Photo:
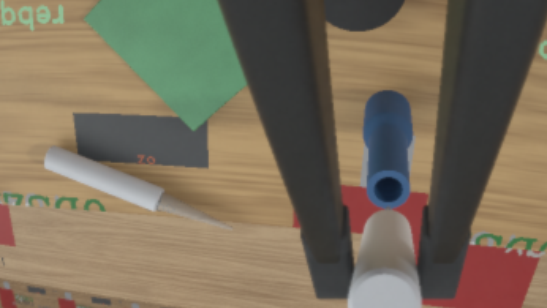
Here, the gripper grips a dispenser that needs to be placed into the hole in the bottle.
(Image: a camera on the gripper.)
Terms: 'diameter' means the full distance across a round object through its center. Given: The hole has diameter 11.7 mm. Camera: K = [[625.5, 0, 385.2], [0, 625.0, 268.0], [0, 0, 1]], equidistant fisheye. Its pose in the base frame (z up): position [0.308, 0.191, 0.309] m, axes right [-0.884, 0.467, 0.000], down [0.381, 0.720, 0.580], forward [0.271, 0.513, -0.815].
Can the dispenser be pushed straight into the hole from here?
Not yet. Swing the dispenser's rear end 21.0° further from the camera, pivoting on its tip. Then guide it straight in.
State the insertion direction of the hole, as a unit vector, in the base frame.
[0.00, 0.00, -1.00]
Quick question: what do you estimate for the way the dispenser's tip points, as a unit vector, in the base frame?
[0.16, 0.32, -0.93]
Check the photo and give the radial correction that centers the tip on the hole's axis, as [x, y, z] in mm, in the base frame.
[0.0, 0.1, 0.0]
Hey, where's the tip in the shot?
[388, 209]
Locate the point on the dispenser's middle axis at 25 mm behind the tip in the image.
[387, 220]
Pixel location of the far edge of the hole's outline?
[388, 202]
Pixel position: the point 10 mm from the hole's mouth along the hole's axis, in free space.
[388, 202]
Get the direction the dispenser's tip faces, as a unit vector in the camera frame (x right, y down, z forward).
[0.01, -0.25, 0.97]
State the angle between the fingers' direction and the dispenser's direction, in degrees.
39.8°
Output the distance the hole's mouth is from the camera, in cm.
25.1 cm
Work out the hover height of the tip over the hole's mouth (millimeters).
15.6 mm
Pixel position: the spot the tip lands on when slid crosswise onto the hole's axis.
[388, 209]
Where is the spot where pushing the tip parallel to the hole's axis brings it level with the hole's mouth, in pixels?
[388, 189]
